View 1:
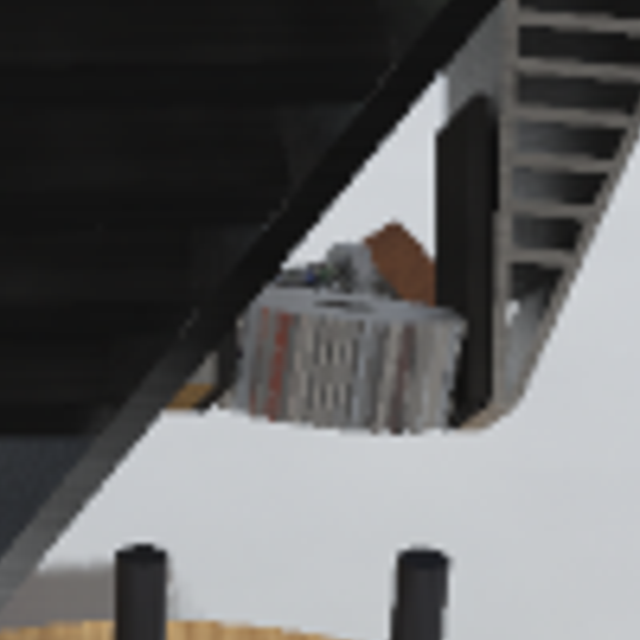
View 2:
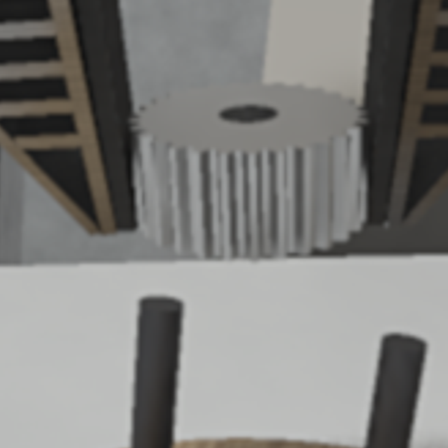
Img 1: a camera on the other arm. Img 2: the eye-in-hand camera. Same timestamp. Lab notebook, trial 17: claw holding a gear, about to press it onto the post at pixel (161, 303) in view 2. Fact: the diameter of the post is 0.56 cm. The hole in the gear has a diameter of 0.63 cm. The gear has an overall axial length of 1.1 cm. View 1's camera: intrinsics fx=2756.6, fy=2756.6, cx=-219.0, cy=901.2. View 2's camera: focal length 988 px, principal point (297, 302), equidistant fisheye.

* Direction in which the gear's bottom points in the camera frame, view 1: [-0.08, 0.94, 0.34]
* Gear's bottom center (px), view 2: (251, 211)
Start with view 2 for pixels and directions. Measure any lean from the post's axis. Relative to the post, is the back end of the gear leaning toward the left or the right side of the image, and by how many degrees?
Toward the left side, 7.4 degrees
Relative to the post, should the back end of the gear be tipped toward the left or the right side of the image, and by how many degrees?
Toward the right side, 7.4 degrees
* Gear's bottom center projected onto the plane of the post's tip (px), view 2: (238, 332)
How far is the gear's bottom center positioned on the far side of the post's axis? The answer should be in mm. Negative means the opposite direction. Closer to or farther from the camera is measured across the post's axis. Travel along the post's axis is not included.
-7
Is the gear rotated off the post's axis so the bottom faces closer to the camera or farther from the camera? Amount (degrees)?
9.3 deg farther
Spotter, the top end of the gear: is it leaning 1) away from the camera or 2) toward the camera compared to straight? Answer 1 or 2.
2
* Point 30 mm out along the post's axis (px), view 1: (449, 274)
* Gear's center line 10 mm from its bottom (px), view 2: (248, 122)
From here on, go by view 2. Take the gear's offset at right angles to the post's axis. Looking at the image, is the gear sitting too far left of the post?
No
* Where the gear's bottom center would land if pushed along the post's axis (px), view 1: (317, 537)
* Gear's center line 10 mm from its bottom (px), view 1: (341, 314)
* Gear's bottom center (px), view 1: (326, 411)
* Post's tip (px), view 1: (423, 558)
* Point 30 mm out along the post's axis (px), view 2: (183, 46)
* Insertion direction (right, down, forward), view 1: [0.03, 0.87, 0.49]
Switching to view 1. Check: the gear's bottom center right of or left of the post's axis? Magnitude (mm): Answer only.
11 mm left
